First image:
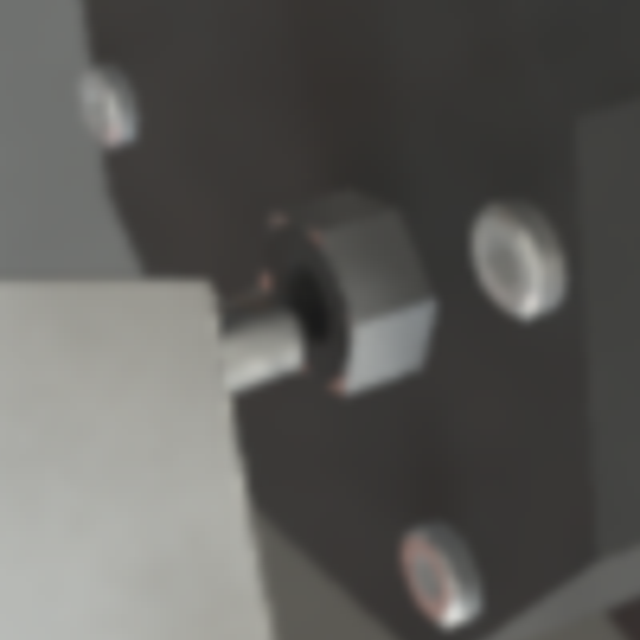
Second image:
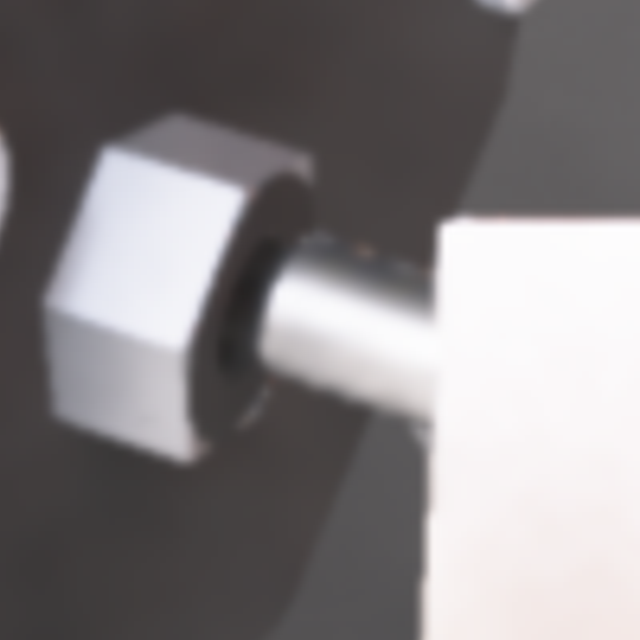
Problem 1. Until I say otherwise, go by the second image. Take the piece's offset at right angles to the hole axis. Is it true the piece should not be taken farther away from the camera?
No
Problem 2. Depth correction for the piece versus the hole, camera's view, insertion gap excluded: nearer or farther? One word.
farther
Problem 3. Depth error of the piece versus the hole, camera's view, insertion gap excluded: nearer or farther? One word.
nearer
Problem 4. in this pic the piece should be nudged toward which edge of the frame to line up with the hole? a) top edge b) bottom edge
b
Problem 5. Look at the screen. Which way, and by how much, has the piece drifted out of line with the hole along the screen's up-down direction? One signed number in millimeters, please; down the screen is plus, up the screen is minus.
-0.7 mm
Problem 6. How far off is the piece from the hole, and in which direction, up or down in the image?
0.7 mm up
